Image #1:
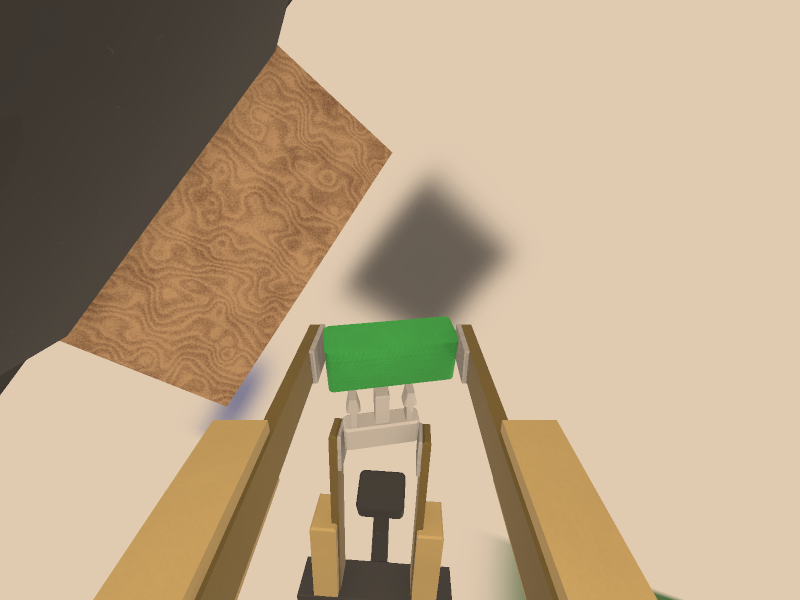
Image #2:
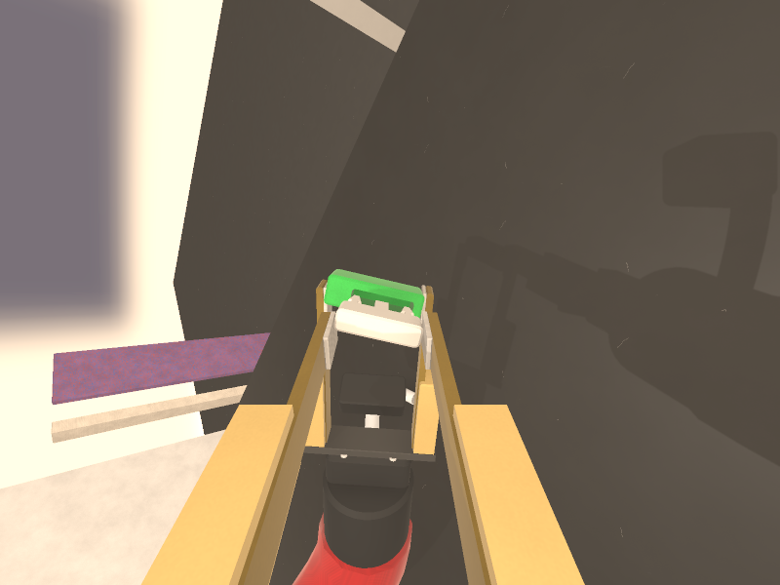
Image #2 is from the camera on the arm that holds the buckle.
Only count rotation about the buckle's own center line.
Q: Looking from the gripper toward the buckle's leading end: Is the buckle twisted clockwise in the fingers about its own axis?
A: yes

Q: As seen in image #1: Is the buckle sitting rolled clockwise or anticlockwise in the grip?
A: anticlockwise

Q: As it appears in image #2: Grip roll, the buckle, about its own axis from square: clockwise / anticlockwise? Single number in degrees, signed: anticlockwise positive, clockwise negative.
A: -13

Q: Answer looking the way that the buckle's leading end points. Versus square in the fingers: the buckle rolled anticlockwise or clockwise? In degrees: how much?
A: clockwise, 13 deg
